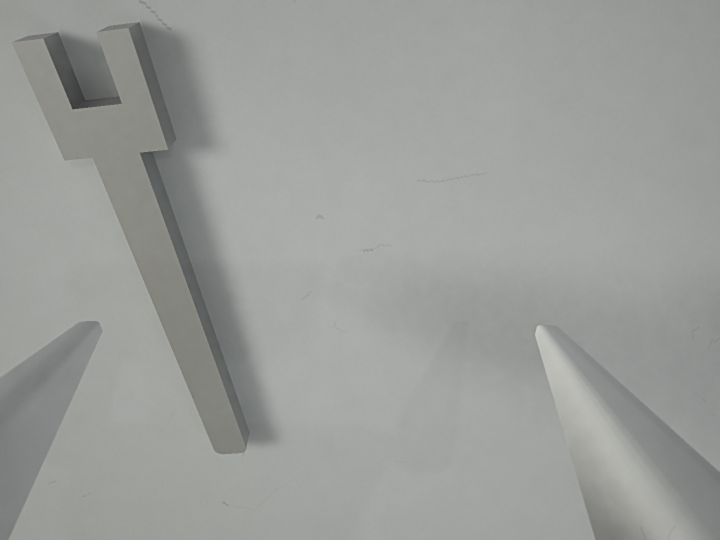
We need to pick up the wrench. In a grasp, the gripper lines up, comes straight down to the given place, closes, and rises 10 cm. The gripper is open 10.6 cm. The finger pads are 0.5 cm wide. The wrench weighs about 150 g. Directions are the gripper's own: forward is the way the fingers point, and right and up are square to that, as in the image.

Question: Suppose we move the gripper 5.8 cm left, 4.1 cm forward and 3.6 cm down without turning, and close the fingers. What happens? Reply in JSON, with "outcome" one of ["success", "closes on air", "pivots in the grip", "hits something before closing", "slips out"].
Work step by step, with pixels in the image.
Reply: Open fingertips: [8, 329] and [315, 331]
Their height above the table: 0.4 cm
Way in: clear.
The fingers overlap it by 0.3 cm from their tips.
Width at the pads: 1.2 cm
Once gripped, the pads press on it head-on.
Weight: about 150 g
Center of mass: [168, 272], 2.4 cm horizontally from the middle of where it's gripped
The pads can hold that.
Answer: {"outcome": "success"}

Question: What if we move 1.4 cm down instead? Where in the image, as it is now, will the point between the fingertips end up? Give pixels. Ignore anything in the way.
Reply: [320, 370]

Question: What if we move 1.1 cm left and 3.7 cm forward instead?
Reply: [289, 248]

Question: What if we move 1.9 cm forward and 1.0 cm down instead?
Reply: [324, 310]

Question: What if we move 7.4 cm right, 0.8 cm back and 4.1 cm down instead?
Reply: [591, 465]

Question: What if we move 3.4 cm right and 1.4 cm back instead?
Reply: [467, 371]

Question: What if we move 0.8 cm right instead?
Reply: [353, 329]

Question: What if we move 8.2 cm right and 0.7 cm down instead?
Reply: [646, 352]

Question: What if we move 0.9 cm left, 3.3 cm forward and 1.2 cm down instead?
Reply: [299, 286]
